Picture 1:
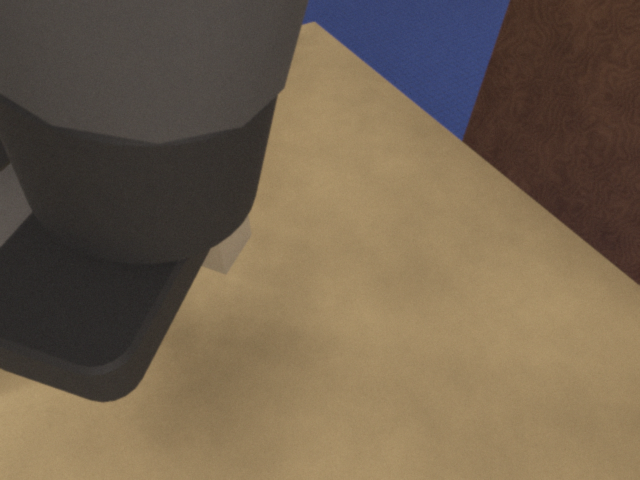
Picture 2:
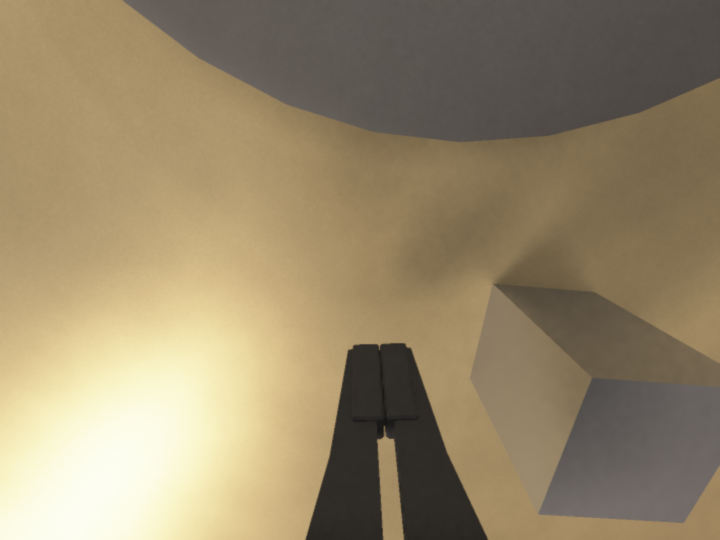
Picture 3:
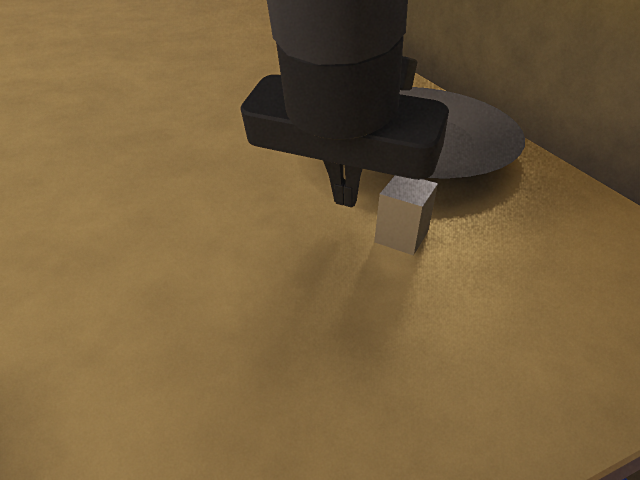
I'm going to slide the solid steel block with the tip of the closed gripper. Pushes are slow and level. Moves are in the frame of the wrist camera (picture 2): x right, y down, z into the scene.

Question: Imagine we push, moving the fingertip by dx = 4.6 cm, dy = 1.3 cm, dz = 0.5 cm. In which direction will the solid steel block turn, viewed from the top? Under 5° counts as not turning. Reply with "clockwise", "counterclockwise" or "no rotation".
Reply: counterclockwise

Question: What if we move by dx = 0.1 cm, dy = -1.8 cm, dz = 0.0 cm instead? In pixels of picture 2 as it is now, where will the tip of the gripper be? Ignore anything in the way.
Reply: (381, 288)

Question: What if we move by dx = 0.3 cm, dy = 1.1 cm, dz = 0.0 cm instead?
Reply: (391, 392)
